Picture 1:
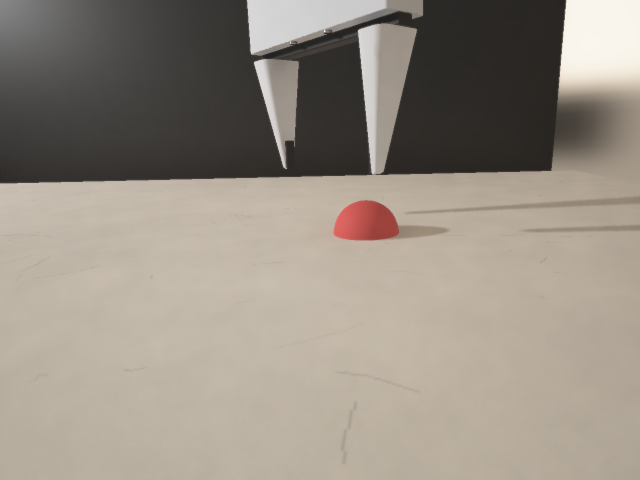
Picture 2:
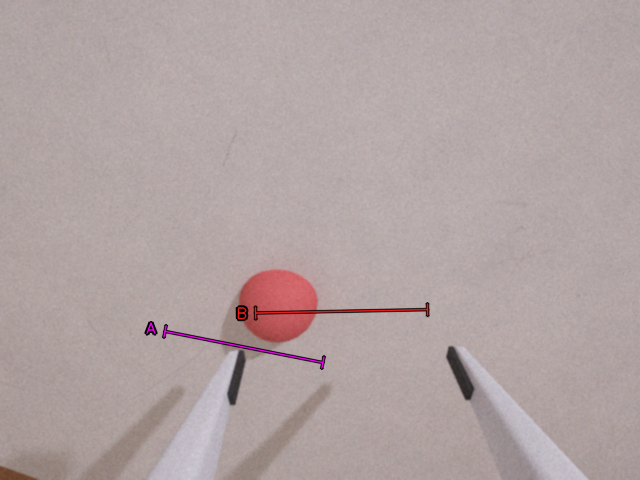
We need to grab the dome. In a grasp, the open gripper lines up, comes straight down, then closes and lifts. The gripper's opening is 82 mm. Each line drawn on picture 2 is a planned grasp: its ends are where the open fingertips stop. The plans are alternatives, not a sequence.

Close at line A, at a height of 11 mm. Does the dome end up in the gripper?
No

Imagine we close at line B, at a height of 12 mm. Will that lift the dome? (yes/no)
no
